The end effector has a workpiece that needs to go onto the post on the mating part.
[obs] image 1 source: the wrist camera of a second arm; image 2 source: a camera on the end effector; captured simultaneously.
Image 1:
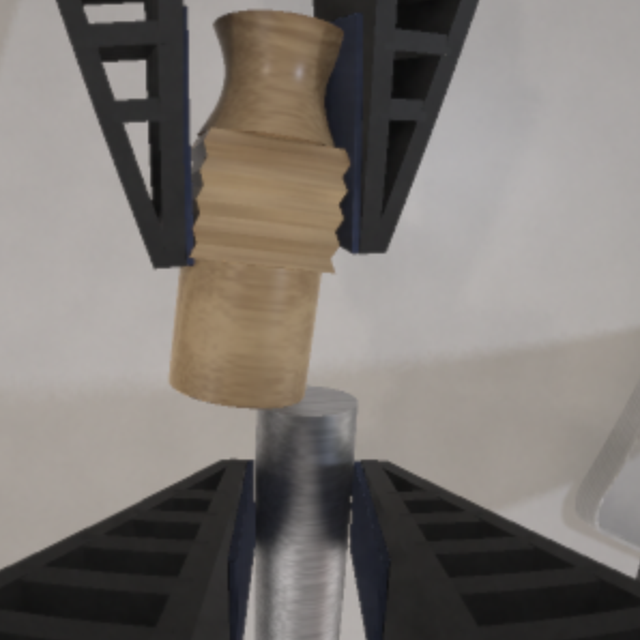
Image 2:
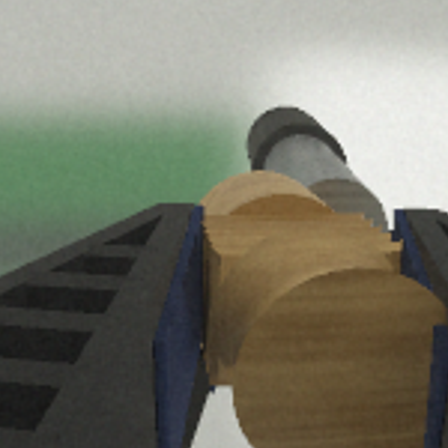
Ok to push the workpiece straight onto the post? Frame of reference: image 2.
No. Swing the workpiece's rear end 7° left, pivoting on its leading end. Shift the workpiece 11.9 mm right and 0.6 mm up in the image. Then guide it straight on.
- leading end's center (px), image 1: (236, 388)
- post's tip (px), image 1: (307, 399)
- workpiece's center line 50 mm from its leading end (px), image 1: (277, 63)
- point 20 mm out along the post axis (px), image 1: (310, 276)
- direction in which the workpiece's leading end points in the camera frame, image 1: [-0.13, 0.97, 0.19]
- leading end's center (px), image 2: (257, 240)
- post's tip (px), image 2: (335, 231)
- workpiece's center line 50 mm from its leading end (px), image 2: (338, 362)
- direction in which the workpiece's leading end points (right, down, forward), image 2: [-0.14, -0.02, 0.99]
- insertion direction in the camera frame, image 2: [-0.03, -0.02, 1.00]
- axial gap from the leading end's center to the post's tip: 2.9 mm
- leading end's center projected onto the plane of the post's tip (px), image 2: (257, 236)
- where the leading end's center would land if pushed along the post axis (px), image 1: (236, 406)
